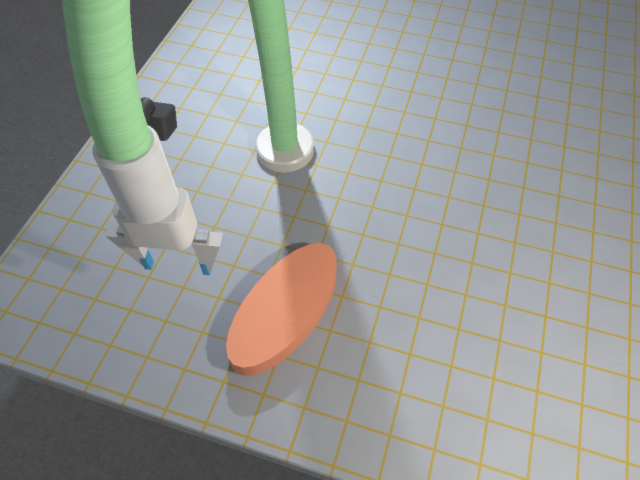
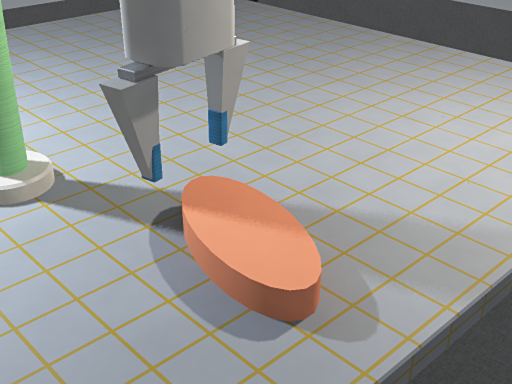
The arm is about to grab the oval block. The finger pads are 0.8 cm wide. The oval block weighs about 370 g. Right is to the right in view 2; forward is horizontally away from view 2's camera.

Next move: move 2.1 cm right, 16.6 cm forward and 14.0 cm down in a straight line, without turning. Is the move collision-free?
No.
